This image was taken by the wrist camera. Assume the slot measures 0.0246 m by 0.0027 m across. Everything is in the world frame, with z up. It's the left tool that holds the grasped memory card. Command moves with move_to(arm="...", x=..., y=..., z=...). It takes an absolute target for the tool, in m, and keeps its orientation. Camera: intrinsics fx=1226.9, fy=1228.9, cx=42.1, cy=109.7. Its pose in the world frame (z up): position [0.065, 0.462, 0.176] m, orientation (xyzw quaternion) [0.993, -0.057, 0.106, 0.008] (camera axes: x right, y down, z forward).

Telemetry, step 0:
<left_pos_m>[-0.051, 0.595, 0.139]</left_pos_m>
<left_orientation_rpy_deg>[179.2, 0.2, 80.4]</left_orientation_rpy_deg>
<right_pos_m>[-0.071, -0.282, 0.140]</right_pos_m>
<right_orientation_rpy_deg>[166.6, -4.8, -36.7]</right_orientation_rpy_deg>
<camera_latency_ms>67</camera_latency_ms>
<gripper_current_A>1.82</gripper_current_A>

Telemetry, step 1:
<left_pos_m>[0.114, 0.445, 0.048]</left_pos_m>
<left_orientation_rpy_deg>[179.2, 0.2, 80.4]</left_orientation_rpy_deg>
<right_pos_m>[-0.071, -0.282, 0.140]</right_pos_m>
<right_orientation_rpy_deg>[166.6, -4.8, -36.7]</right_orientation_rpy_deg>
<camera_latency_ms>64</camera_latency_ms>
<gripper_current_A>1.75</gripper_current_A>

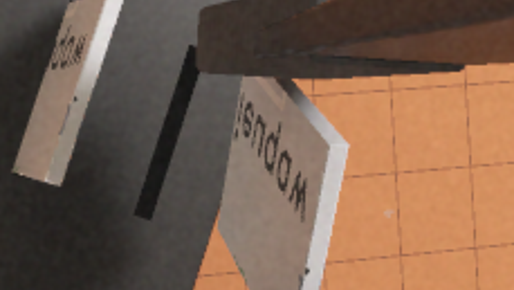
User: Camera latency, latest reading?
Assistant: 64 ms

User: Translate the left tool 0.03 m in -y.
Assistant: move_to(arm="left", x=0.114, y=0.415, z=0.048)

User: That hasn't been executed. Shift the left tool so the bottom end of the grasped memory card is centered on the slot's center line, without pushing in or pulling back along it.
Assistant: move_to(arm="left", x=0.111, y=0.446, z=0.048)
